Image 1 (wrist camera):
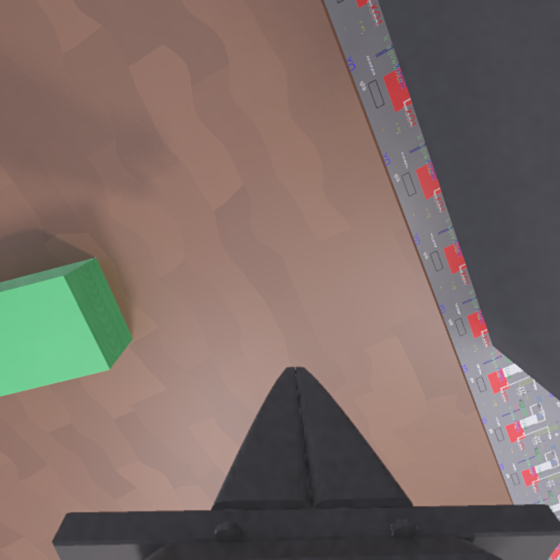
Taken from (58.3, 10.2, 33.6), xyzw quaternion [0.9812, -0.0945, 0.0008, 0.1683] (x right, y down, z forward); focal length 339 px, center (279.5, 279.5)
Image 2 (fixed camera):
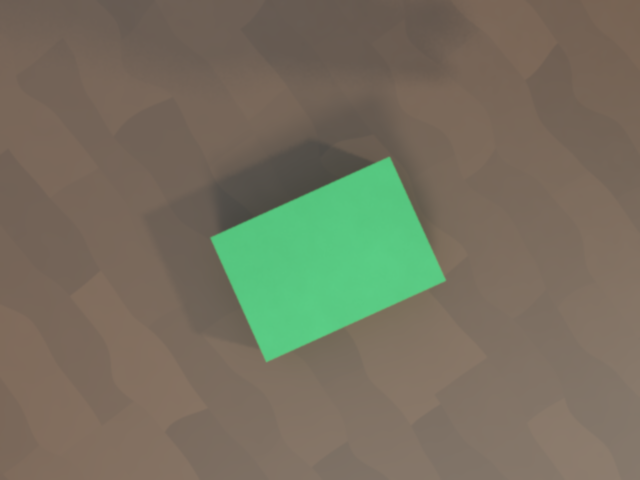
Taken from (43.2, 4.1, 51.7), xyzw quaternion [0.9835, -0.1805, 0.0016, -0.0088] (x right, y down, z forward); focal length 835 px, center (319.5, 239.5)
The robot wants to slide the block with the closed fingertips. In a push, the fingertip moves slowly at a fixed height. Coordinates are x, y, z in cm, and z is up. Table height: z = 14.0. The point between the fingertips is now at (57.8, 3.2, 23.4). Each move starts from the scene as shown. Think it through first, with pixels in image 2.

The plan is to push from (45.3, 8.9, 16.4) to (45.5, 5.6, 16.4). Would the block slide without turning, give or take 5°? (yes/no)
Center of mass: (327, 258)
Path: (325, 132) to (356, 201)
Looking along the push, its line passes 2.1 cm left of the center of mass.
Pushing on the left turns it clockwise.
Answer: no

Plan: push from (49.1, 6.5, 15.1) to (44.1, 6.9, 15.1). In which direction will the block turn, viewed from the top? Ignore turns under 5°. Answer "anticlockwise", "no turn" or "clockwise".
Center of mass: (327, 258)
Path: (426, 156) to (315, 187)
Looking along the push, its line passes 3.2 cm right of the center of mass.
Pushing on the right turns it counterclockwise.
Answer: anticlockwise
